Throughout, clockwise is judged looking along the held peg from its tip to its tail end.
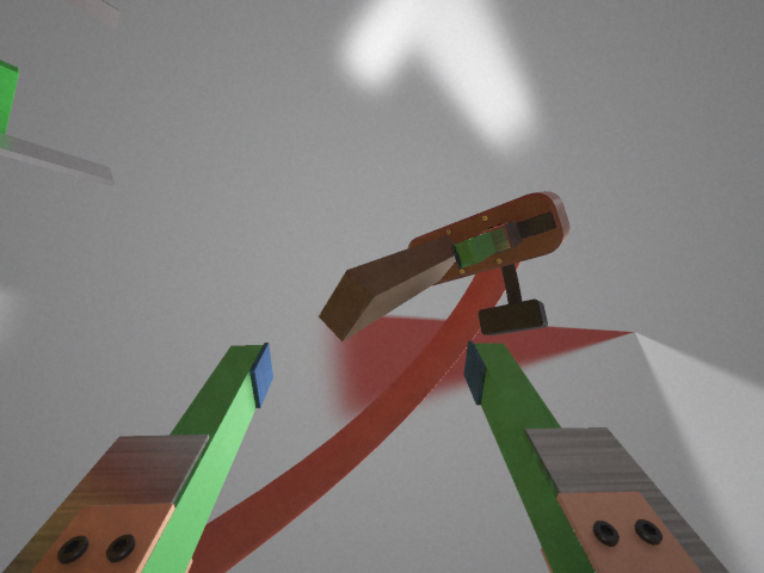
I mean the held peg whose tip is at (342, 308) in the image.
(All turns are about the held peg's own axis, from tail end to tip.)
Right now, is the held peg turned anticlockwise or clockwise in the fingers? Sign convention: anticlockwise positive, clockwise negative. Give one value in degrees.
31

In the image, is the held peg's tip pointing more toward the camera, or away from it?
toward
